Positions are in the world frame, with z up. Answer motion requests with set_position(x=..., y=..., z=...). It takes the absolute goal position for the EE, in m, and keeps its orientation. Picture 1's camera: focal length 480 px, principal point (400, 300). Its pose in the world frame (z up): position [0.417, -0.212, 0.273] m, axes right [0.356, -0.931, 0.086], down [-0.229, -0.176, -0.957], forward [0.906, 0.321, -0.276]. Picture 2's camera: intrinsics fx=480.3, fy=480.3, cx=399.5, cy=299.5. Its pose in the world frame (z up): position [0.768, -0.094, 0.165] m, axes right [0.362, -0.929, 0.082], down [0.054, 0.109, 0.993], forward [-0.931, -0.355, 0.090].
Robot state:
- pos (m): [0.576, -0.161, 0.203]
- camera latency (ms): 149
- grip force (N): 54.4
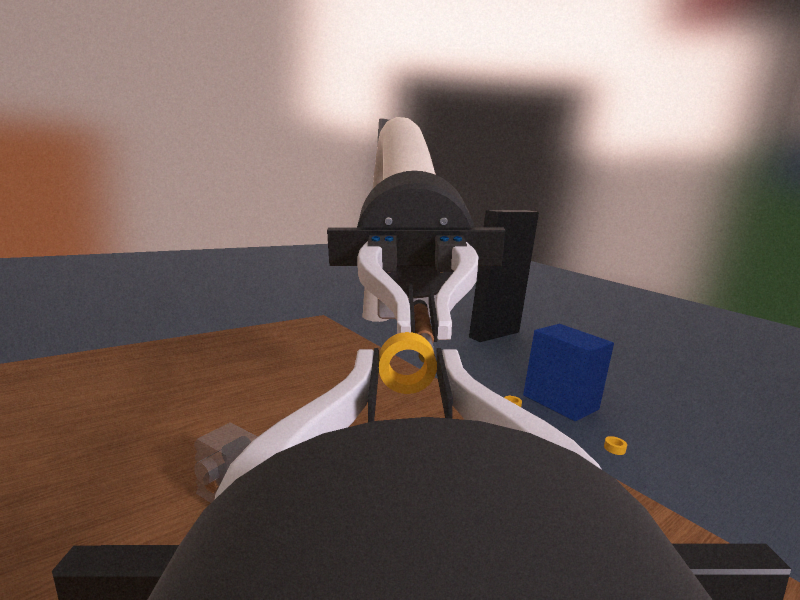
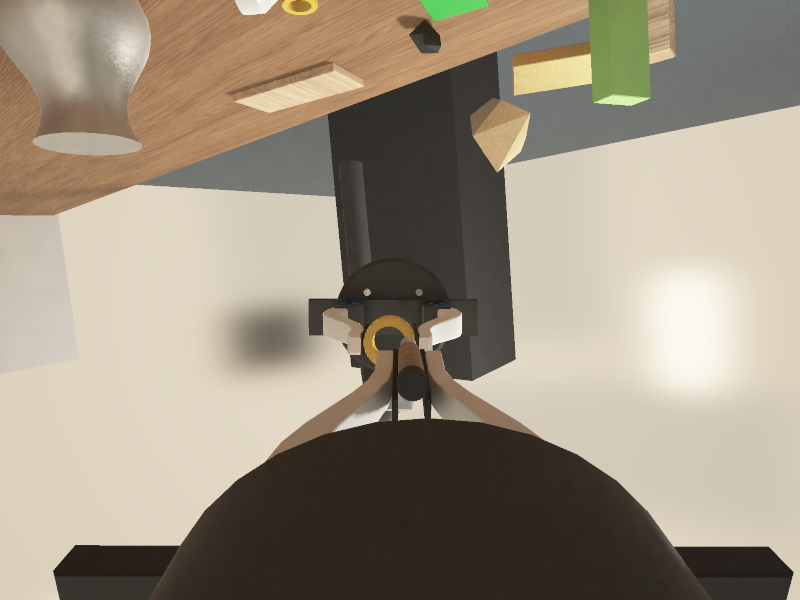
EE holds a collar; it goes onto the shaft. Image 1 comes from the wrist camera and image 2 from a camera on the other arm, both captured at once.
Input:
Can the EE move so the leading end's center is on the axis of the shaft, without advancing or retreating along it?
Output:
set_position(x=0.579, y=-0.168, z=0.204)
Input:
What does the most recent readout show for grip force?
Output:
54.4 N
